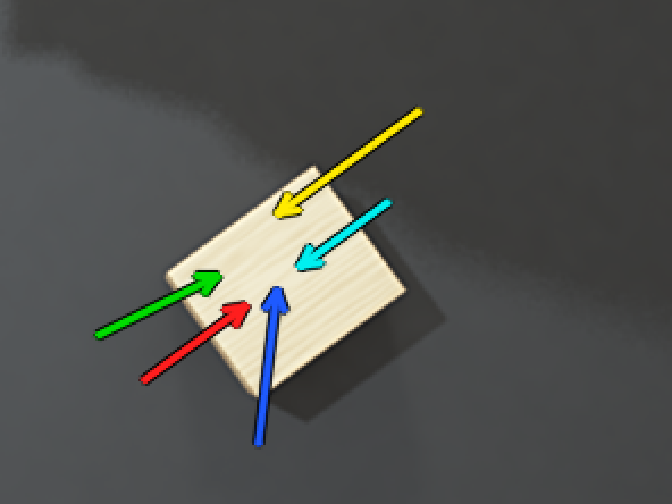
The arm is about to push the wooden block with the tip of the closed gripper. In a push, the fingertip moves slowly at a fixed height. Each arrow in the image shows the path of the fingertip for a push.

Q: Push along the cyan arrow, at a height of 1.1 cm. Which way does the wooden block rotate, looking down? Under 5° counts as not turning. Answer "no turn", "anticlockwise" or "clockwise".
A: no turn
